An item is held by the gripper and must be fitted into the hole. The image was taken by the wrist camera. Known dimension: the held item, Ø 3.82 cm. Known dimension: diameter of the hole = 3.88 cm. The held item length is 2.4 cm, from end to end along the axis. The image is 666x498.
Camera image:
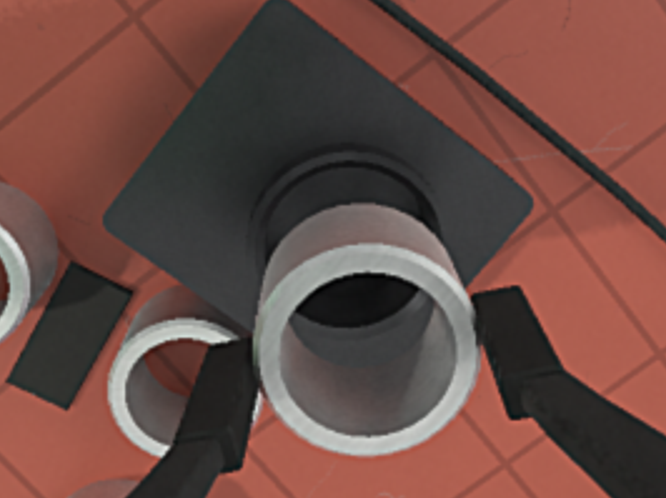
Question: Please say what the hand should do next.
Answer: It's lined up and straight, so guide it straight in.
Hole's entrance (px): (349, 252)
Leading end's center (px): (359, 298)
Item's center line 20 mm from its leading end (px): (366, 344)
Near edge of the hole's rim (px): (331, 171)
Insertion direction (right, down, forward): [-0.05, -0.20, 0.98]
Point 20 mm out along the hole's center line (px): (357, 286)
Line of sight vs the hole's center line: 20°
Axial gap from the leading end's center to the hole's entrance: 25.3 mm
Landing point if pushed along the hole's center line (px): (349, 253)
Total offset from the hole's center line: 0.3 mm
